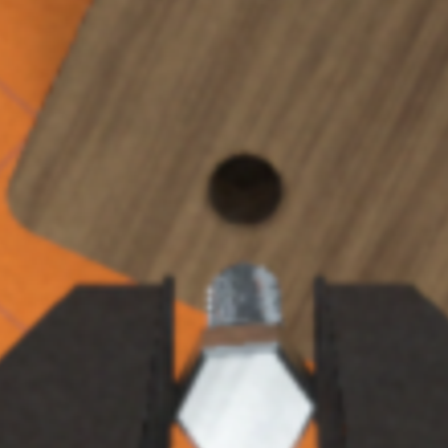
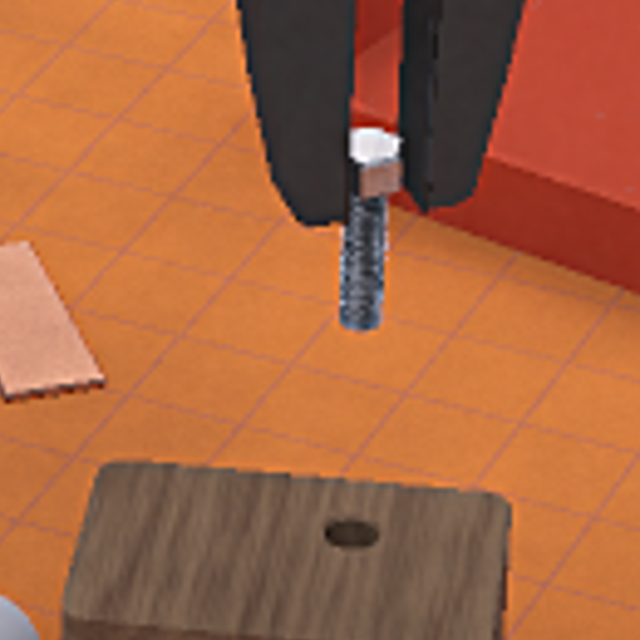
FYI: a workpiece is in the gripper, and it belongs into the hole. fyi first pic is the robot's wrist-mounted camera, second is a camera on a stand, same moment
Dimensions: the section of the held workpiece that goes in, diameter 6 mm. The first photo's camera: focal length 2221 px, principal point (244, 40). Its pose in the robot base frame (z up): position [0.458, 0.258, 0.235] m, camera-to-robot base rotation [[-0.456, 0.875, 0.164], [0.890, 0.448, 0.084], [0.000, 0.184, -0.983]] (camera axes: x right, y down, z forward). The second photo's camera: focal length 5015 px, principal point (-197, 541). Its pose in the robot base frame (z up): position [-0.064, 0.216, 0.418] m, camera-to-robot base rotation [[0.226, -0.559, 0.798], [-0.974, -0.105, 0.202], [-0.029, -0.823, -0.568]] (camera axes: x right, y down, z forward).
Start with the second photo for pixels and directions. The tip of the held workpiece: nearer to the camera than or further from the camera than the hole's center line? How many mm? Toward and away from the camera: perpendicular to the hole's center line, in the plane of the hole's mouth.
0.0 mm
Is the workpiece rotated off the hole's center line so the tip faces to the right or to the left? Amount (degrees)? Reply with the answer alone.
0.0°
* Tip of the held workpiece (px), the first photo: (244, 295)
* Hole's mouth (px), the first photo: (245, 191)
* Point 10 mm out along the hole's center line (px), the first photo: (245, 218)
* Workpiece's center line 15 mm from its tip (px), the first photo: (244, 354)
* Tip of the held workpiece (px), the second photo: (360, 321)
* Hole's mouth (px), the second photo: (351, 531)
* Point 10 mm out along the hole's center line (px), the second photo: (353, 471)
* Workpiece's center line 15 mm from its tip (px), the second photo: (364, 225)
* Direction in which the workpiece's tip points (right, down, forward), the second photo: [0.03, 0.82, 0.57]
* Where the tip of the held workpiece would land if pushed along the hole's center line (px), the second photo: (351, 531)
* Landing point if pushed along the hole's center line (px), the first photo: (244, 191)
